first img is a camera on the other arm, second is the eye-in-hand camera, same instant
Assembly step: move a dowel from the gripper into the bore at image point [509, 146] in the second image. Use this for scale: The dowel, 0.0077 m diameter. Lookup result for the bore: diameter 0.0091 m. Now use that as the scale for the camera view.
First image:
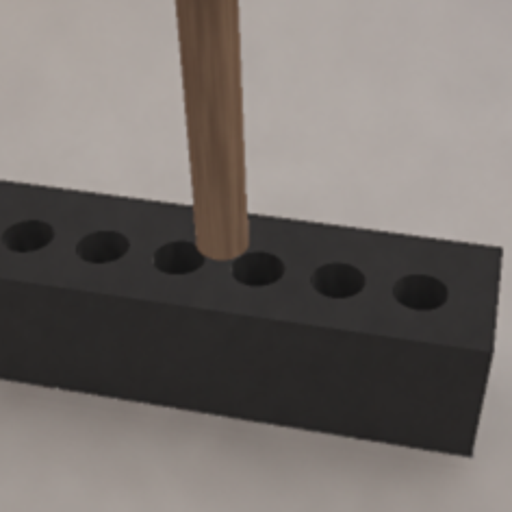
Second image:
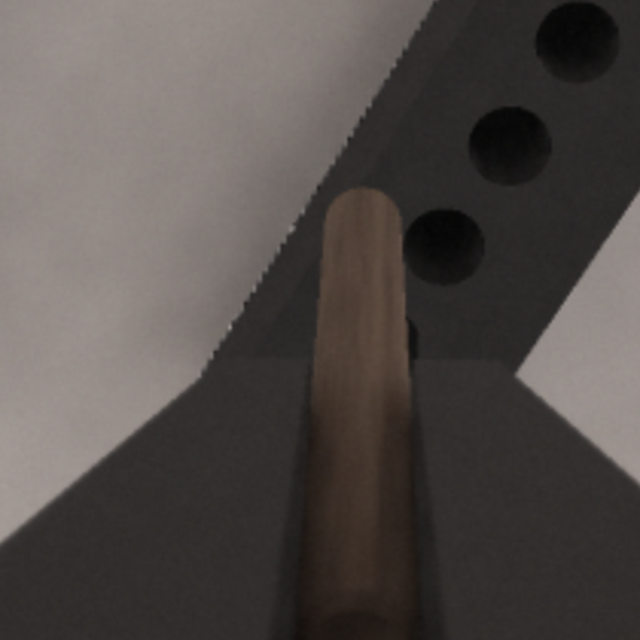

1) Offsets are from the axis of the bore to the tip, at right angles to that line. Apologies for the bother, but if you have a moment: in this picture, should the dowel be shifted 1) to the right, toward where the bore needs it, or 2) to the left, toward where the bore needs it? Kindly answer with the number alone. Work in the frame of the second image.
1
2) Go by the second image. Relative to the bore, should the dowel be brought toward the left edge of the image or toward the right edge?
It should be brought toward the right edge.
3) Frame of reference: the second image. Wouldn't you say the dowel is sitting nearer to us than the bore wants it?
No
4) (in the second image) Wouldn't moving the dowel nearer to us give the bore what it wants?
Yes
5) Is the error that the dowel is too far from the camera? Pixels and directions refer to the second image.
Yes
